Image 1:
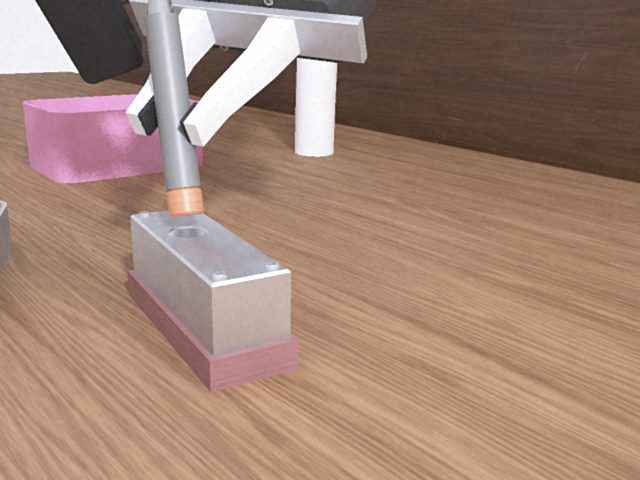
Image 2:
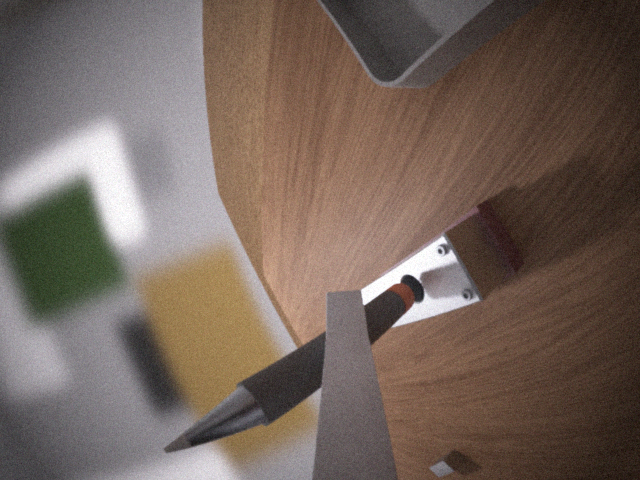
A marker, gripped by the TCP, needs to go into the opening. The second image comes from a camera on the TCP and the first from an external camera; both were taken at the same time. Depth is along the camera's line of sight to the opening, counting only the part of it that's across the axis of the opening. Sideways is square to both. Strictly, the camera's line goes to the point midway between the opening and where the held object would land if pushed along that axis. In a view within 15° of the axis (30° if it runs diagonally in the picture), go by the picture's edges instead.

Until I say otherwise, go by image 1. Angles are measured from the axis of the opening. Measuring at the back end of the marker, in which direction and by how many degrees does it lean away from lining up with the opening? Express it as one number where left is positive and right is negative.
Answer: +5°
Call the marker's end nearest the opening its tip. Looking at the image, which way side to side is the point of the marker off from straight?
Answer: Right
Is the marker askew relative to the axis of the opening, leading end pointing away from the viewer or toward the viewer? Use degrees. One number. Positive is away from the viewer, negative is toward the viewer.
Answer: -20
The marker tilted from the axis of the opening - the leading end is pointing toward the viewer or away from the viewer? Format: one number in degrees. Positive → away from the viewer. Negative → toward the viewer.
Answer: -20
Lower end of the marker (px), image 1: [186, 215]
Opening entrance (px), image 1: [187, 231]
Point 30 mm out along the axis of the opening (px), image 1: [184, 166]
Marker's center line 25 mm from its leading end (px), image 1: [179, 160]
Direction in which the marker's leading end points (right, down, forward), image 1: [0.13, 0.99, -0.01]
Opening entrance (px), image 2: [411, 289]
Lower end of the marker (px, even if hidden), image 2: [401, 296]
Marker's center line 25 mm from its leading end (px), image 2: [376, 317]
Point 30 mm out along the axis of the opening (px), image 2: [368, 317]
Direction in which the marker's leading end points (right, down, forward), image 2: [0.68, -0.21, 0.70]
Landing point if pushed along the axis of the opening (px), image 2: [411, 289]
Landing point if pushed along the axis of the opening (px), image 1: [187, 231]
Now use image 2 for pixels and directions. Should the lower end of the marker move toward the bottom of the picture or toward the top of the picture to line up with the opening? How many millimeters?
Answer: 0.1 mm up
